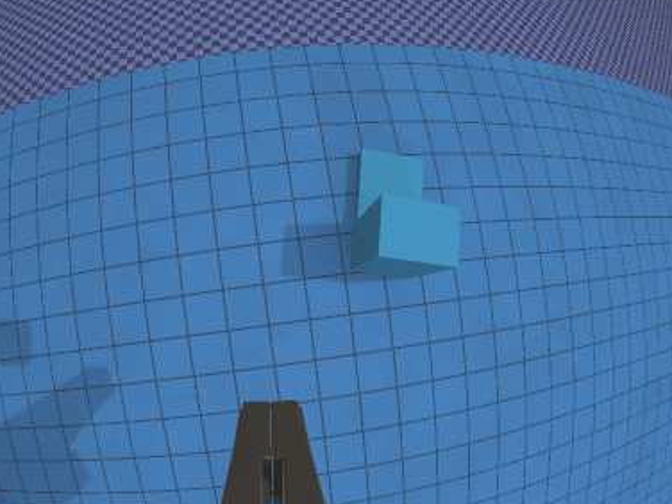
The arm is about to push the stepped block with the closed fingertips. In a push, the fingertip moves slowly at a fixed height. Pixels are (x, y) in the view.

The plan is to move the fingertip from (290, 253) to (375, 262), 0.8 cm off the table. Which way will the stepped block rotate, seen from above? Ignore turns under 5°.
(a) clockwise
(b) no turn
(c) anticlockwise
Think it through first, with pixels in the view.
In the view, it goes mostly right.
The center of mass is at (397, 230). Projected to the push's height, it's at (387, 236).
The push's line passes below the center of mass.
Pushing right, below the center of mass, turns it counterclockwise.
Answer: c
